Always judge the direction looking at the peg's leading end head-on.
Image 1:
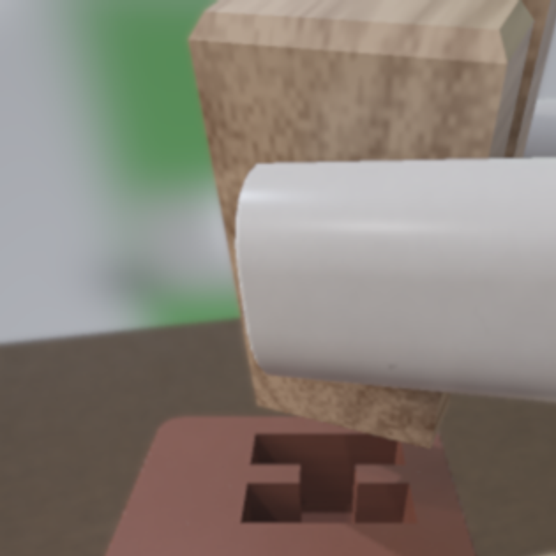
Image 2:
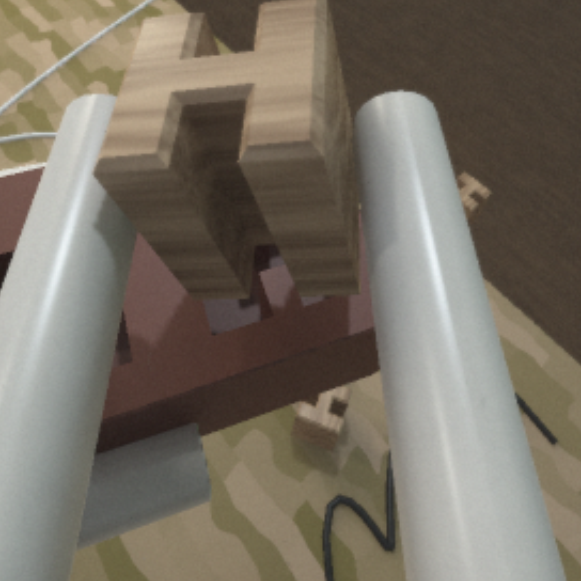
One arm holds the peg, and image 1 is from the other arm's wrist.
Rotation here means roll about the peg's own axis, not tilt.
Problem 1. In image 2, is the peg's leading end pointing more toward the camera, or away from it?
away
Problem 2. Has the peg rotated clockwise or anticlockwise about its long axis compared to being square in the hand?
anticlockwise
